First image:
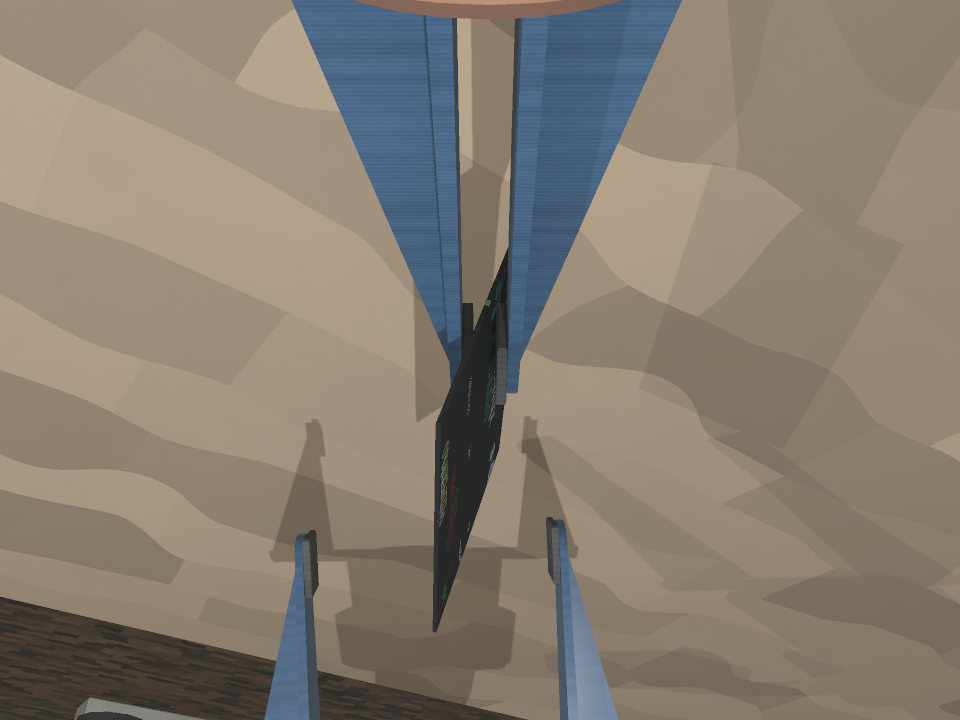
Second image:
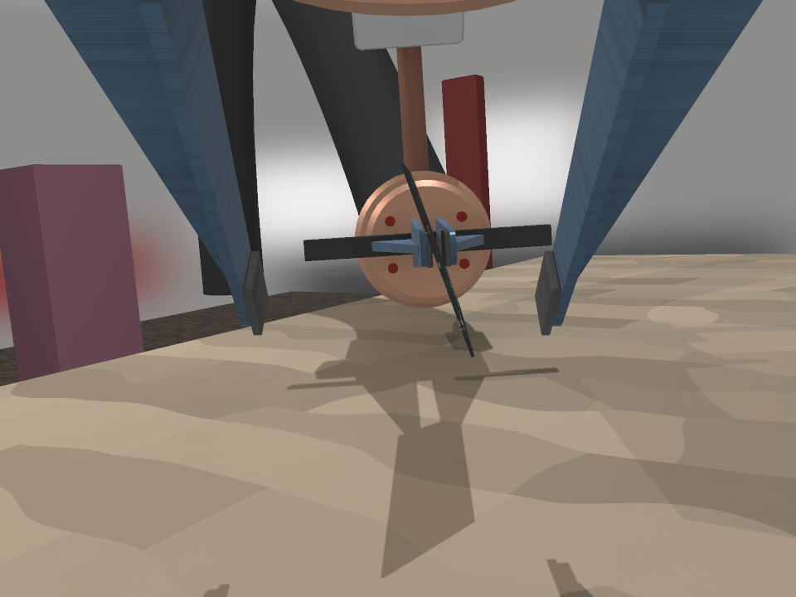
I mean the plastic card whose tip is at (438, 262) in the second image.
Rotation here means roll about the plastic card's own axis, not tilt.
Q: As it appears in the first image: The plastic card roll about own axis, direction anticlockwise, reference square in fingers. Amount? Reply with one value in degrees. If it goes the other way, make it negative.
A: -17
